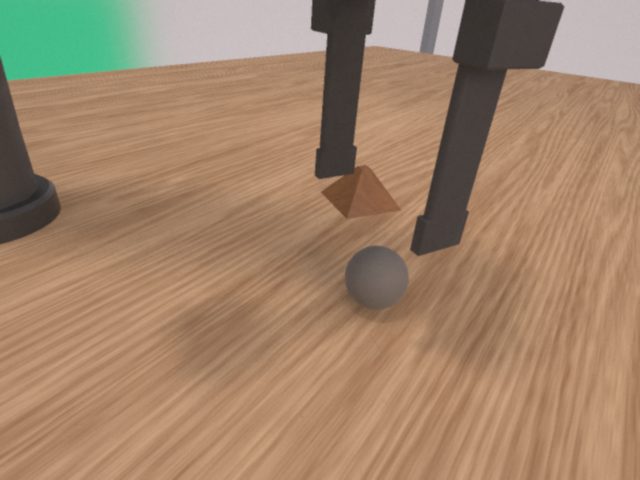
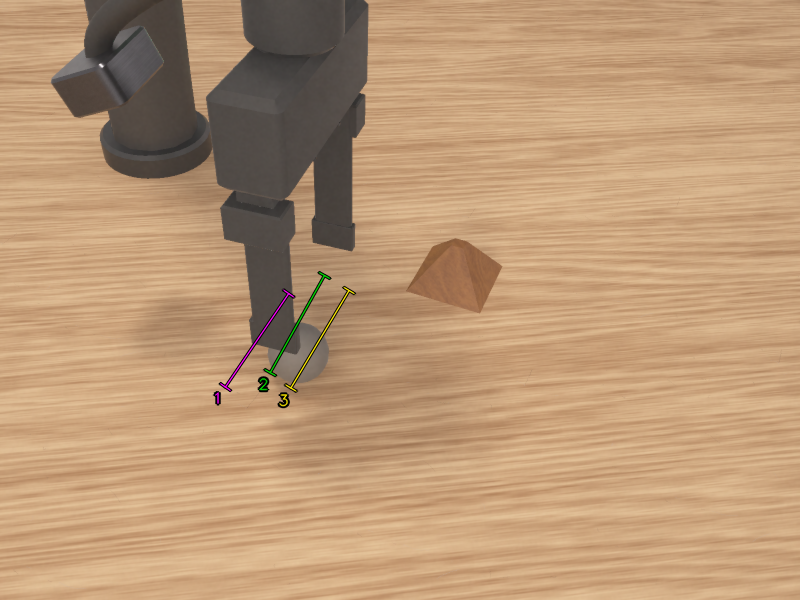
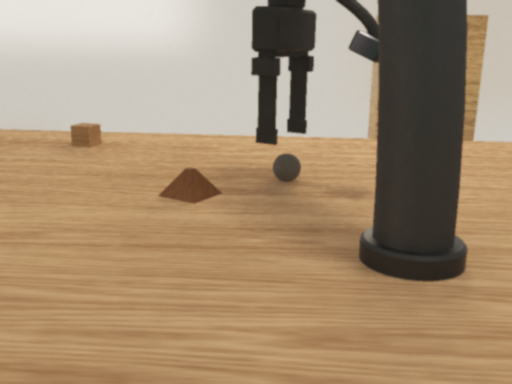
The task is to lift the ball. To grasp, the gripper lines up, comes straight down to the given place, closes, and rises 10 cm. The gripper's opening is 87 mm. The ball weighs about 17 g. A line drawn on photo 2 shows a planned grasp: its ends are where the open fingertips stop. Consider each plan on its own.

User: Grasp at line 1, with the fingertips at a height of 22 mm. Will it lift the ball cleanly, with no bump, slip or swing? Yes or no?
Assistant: No

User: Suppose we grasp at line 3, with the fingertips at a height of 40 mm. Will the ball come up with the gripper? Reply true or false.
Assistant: false
